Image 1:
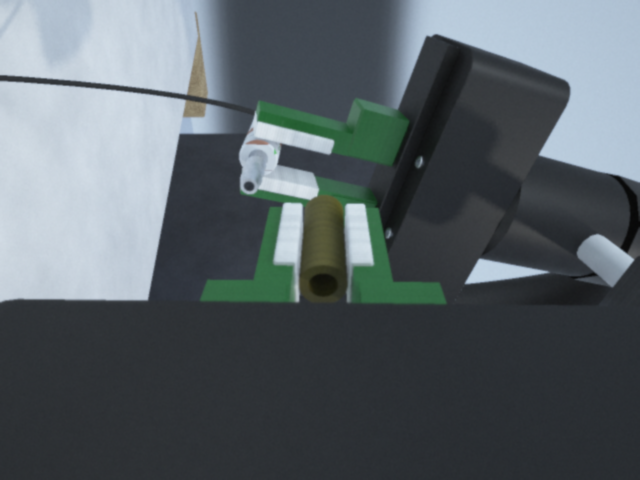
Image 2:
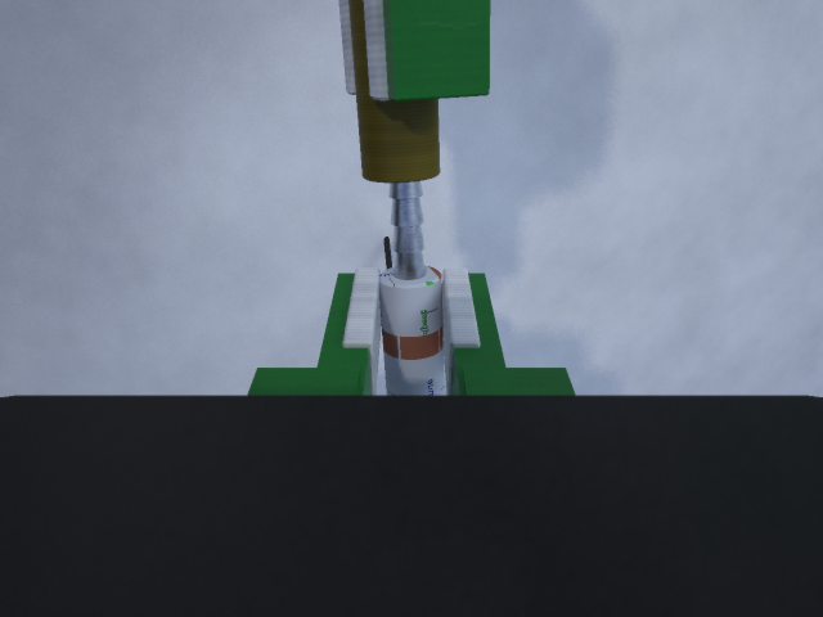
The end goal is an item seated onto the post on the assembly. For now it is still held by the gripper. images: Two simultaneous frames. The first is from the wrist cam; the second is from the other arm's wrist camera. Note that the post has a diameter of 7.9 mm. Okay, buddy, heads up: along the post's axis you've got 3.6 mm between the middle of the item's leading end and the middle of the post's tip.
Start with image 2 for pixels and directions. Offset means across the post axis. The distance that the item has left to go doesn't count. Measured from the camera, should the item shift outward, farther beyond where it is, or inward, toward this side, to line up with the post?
Outward
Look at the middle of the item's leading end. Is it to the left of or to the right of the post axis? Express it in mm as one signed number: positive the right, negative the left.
-1
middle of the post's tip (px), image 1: (249, 186)
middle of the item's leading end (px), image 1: (323, 211)
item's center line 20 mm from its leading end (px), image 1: (323, 242)
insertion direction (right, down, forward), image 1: [0.01, -0.54, 0.84]
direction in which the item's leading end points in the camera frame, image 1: [0.01, -0.54, 0.84]
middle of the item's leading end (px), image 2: (401, 175)
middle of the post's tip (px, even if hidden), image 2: (404, 168)
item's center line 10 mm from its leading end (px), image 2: (398, 116)
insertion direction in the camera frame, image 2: [0.05, 0.92, 0.40]
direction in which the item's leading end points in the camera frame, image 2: [0.05, 0.92, 0.40]
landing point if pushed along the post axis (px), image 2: (402, 195)
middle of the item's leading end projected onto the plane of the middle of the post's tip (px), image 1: (324, 206)
